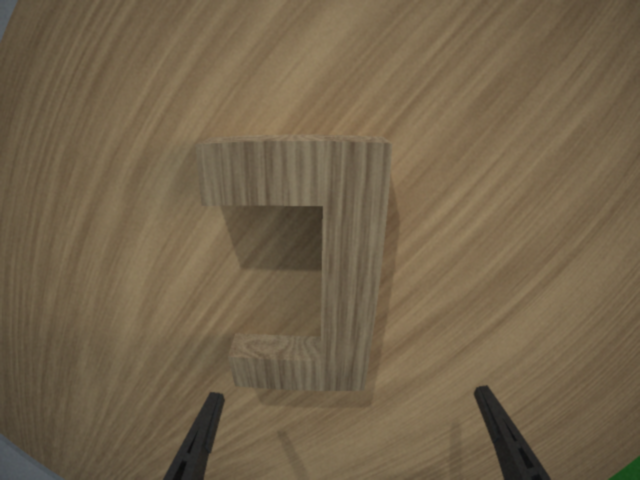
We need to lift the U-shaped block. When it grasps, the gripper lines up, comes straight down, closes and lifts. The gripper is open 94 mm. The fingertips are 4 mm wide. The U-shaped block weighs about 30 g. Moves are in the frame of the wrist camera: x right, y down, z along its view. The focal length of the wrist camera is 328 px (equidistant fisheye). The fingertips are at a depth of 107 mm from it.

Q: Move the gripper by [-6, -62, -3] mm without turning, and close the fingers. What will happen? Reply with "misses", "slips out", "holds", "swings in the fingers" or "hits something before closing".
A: holds

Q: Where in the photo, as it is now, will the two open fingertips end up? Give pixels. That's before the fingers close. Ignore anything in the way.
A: [197, 228] and [475, 227]
